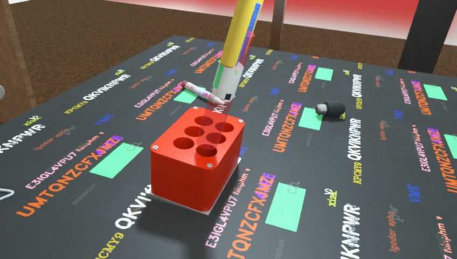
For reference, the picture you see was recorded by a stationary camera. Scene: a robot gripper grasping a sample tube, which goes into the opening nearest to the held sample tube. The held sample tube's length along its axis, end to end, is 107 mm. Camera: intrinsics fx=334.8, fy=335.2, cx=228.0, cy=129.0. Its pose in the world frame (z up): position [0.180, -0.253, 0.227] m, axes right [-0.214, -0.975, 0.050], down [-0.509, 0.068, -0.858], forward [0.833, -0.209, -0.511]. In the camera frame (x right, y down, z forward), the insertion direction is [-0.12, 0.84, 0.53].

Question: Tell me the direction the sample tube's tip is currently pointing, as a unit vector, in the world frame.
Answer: [0.11, 0.21, -0.97]
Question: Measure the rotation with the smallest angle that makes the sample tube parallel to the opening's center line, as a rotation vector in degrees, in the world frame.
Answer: [-9, 4, 0]
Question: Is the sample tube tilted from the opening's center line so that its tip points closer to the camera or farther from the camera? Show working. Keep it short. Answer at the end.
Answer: If it were straight, the sample tube would be seen about 55° from end-on
It's seen about 54° from end-on
Its tail end leans 55 - 54 = 1° closer to the camera, so its tip points farther from the camera
So: Farther
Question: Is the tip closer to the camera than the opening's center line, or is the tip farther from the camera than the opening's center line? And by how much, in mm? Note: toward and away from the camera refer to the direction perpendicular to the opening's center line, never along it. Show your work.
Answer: Tip at (206, 143), opening at (206, 150)
Gap along the axis ≈ 7.8 mm
Pushed straight in, it lands at (205, 150)
Its miss has a component of 0.3 px closer to the camera
Scale that way ≈ 0.64 px/mm
Offset = 0.3 / 0.64 = 0.5 mm
So: Closer, 0.5 mm
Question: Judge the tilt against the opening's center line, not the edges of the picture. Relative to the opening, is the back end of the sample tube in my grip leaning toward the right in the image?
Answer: Yes
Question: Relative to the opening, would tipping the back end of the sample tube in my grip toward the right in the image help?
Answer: No
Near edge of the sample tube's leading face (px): (205, 149)
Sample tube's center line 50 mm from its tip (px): (221, 96)
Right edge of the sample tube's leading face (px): (215, 145)
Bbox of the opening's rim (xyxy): [195, 144, 217, 157]
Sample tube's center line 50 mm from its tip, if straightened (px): (211, 94)
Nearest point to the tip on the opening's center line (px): (207, 143)
